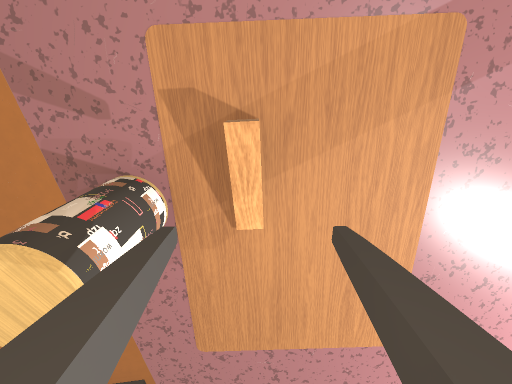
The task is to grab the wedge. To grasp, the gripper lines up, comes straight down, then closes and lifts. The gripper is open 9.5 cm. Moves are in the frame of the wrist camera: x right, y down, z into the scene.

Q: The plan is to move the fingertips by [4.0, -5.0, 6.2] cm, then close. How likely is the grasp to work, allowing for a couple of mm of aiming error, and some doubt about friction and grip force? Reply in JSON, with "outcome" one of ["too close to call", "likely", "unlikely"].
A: {"outcome": "unlikely"}
